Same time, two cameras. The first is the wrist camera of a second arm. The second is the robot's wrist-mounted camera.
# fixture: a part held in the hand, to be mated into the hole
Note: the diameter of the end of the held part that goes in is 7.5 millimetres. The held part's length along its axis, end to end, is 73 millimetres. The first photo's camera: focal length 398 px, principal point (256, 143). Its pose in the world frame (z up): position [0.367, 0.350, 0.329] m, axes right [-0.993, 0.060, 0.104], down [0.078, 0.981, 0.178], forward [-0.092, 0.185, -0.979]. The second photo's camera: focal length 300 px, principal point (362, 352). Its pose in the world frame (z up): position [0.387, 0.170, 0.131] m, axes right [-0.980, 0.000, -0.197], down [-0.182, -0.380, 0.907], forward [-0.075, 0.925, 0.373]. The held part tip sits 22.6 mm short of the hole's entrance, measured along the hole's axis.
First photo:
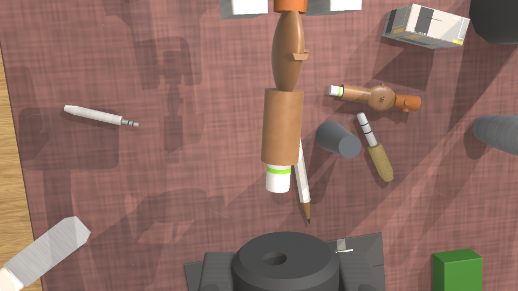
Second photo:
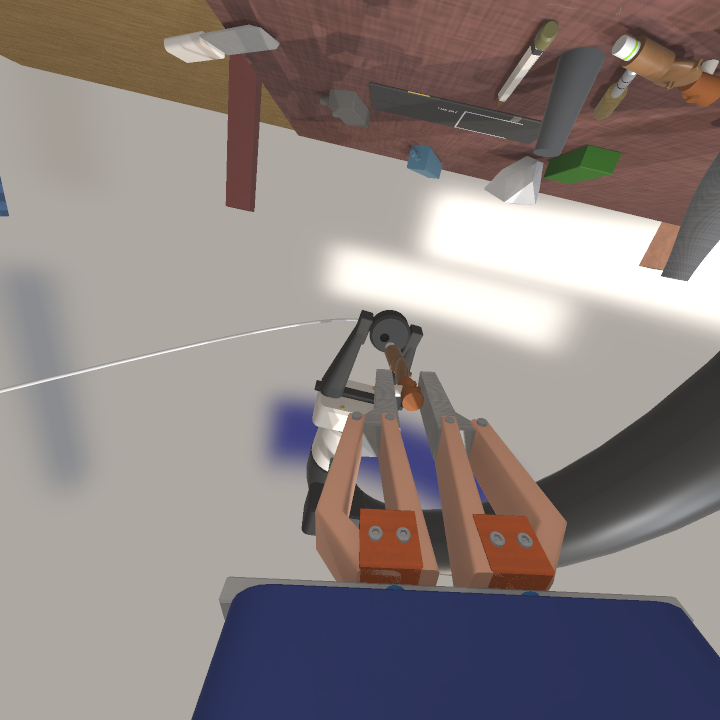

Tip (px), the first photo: (277, 189)
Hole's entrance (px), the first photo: (274, 258)
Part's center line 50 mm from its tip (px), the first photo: (288, 24)
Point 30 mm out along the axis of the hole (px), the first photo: (270, 170)
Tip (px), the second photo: (390, 346)
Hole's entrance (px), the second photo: (384, 337)
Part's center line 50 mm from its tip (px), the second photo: (404, 380)
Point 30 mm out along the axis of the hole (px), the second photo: (386, 353)
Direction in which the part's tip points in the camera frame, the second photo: [-0.10, -0.44, 0.89]
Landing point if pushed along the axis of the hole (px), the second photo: (388, 335)
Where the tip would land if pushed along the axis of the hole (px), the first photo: (280, 253)
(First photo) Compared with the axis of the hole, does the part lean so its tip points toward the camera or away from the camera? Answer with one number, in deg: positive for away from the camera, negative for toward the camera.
-2
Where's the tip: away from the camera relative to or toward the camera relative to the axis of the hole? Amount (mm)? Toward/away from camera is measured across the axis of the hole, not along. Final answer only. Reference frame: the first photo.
Away, 3.1 mm
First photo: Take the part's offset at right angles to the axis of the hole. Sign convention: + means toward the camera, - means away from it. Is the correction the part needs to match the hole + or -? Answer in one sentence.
The correction is +.
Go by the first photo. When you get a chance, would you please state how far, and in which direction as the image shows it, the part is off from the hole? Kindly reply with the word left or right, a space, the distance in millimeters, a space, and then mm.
right 2.0 mm
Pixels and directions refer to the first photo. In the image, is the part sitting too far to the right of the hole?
Yes
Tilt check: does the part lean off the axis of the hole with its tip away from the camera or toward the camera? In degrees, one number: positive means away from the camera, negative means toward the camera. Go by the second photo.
-1
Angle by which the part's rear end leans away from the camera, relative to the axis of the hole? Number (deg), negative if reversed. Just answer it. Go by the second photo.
1
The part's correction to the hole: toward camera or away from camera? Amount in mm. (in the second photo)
Away from camera, 1.7 mm.
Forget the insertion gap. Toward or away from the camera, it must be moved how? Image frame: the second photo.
Away from the camera
